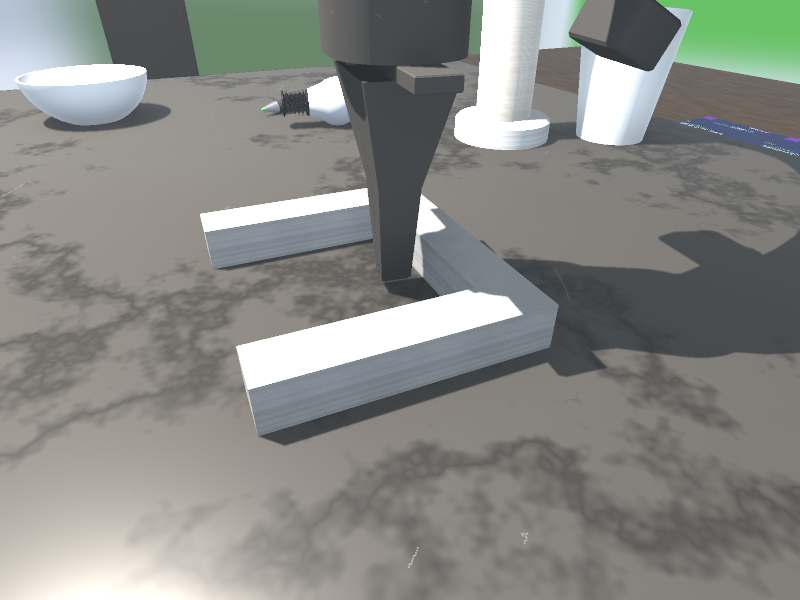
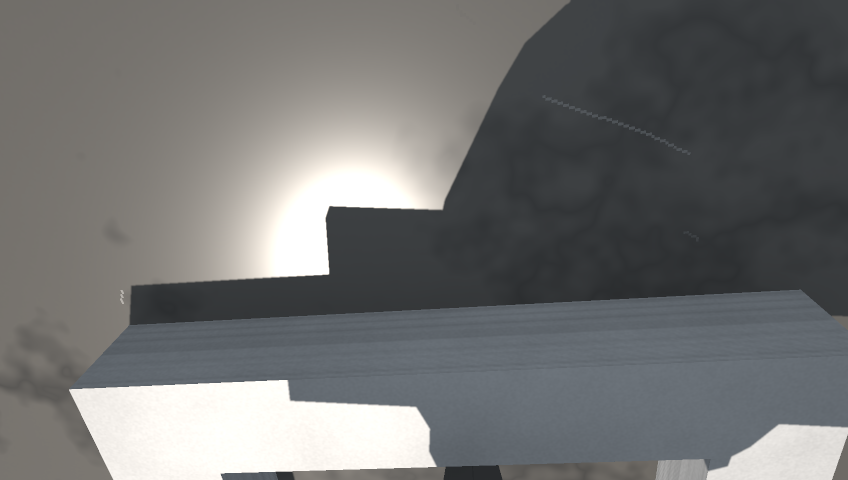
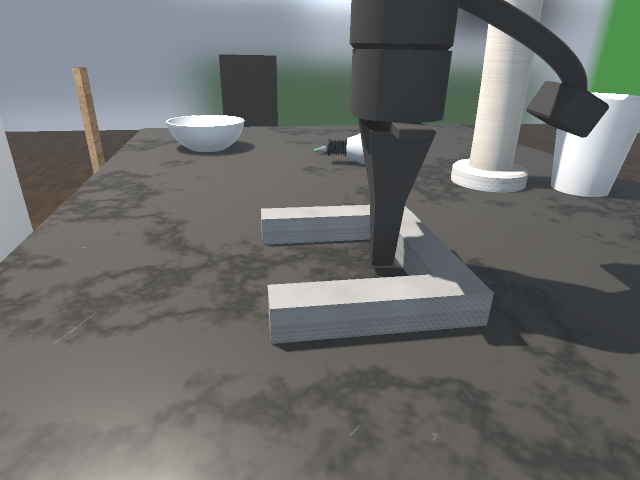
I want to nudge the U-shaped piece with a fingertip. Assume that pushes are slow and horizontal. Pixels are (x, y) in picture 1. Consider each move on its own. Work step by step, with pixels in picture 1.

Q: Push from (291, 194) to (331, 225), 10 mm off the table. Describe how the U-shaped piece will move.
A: Center of mass: (380, 266)
Looking along the push, its line passes 2 mm left of the center of mass.
That leaves almost no lever to turn it.
Answer: It slides along with almost no turn.

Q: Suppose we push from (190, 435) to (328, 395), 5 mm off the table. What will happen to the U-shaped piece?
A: Center of mass: (380, 266)
Looking along the push, its line passes 73 mm right of the center of mass.
Pushing on the right turns it counterclockwise.
Answer: It slides, and turns counterclockwise by about 10° (seen from above).

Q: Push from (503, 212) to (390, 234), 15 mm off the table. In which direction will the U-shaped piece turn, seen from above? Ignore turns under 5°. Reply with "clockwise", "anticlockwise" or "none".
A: Center of mass: (380, 266)
Looking along the push, its line passes 26 mm right of the center of mass.
Pushing on the right turns it counterclockwise.
Answer: anticlockwise

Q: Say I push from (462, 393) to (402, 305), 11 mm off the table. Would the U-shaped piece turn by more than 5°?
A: Center of mass: (380, 266)
Looking along the push, its line passes 2 mm left of the center of mass.
That leaves almost no lever to turn it.
Answer: No.

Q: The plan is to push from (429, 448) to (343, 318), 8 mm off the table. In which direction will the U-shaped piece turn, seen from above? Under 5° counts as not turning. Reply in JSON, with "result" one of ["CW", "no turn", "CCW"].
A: Center of mass: (380, 266)
Looking along the push, its line passes 31 mm left of the center of mass.
Pushing on the left turns it clockwise.
Answer: {"result": "CW"}

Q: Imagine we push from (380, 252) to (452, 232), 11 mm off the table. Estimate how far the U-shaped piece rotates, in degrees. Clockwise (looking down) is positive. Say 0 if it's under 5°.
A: Center of mass: (380, 266)
Looking along the push, its line passes 14 mm left of the center of mass.
Pushing on the left turns it clockwise.
Answer: 7

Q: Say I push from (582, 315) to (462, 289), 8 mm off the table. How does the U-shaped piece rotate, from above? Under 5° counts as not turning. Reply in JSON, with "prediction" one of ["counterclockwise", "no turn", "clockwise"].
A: Center of mass: (380, 266)
The line of the push goes through the center of mass.
The fingertip meets that side 46° from head-on, so it slides along it, and the force ends up left of the center of mass.
That turns it clockwise.
Answer: {"prediction": "clockwise"}

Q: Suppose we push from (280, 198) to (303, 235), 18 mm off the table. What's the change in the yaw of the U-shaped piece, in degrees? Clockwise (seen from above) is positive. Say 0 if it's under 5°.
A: Center of mass: (380, 266)
Looking along the push, its line passes 30 mm right of the center of mass.
Pushing on the right turns it counterclockwise.
Answer: -8
